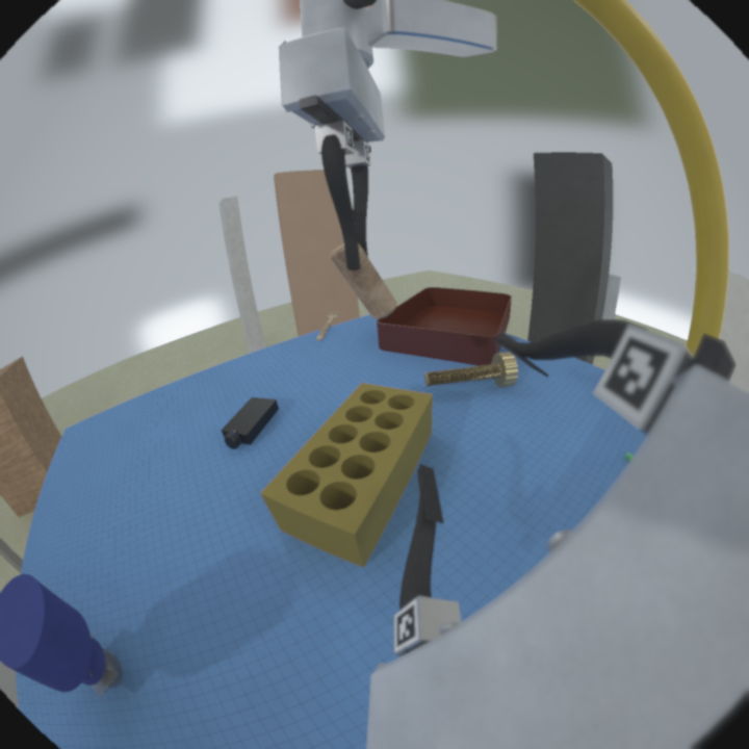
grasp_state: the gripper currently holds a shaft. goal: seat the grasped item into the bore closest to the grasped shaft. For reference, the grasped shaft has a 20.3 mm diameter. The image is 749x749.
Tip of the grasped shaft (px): [385, 311]
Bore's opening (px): [401, 401]
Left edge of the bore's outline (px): [387, 402]
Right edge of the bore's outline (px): [414, 401]
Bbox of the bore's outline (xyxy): [387, 394, 414, 409]
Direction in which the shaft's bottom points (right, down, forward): [0.53, 0.69, 0.48]
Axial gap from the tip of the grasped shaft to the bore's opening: 73.8 mm
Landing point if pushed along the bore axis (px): [392, 400]
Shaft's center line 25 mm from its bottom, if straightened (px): [383, 276]
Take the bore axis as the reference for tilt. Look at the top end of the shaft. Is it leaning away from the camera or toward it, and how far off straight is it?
Toward the camera, 6.6 degrees
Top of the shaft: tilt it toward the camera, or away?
Away
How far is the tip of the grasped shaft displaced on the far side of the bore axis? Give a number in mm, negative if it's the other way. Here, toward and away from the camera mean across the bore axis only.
2.7
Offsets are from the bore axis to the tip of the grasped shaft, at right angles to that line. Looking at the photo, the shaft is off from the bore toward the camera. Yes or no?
No
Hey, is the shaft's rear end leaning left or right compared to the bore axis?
Left
